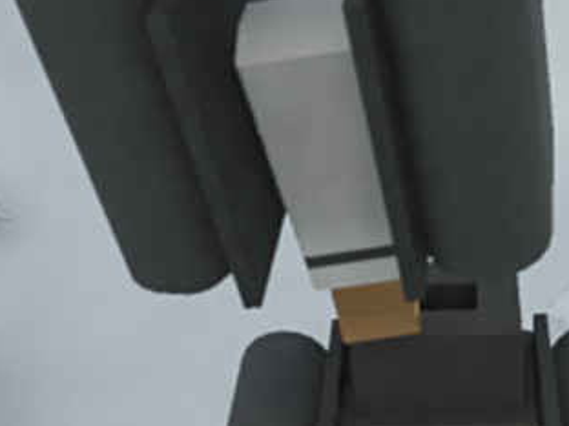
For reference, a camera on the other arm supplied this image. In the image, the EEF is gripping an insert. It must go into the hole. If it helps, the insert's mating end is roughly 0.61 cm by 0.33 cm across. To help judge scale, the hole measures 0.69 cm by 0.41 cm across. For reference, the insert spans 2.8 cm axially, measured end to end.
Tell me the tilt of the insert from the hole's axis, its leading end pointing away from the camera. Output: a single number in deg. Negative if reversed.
9
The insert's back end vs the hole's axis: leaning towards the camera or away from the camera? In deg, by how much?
9 degrees towards
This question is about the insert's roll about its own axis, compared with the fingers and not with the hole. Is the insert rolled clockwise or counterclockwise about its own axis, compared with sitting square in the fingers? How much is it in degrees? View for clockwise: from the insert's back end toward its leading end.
9 degrees counterclockwise
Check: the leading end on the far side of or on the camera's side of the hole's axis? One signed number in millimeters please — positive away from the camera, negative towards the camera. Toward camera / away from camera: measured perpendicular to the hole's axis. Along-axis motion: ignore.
-5.4
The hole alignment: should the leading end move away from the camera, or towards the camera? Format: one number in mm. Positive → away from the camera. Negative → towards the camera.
5.4
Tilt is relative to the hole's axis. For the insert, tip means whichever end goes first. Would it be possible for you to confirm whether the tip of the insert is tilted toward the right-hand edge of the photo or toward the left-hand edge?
It is tilted toward the right-hand edge.
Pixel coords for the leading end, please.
[381, 324]
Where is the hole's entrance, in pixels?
[436, 296]
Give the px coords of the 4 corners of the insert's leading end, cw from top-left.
[343, 315], [418, 304], [420, 332], [344, 344]
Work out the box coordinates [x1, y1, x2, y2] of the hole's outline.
[395, 282, 478, 311]
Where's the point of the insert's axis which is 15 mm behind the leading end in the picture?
[346, 176]
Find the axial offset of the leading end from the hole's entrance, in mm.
1.3
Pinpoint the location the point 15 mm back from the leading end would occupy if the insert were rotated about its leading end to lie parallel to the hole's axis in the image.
[369, 156]
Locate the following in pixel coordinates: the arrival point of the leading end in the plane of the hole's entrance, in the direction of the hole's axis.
[382, 337]
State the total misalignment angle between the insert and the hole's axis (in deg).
11
